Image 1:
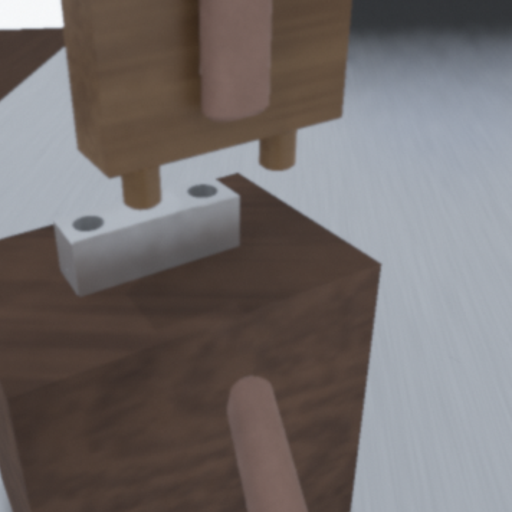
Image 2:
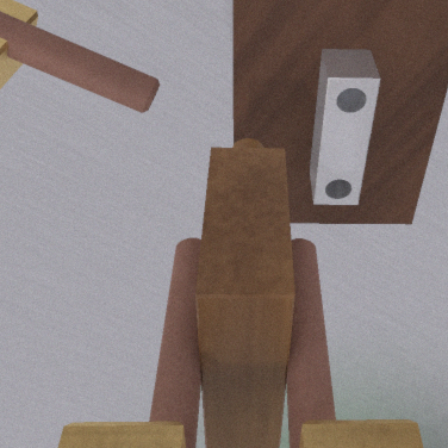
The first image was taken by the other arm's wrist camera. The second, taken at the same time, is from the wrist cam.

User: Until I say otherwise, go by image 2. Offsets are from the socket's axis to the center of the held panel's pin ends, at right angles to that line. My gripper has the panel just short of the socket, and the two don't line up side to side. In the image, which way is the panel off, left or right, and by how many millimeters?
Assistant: Left, 27.8 mm
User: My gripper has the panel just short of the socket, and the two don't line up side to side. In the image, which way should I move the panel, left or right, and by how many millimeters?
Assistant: Right, 27.8 mm
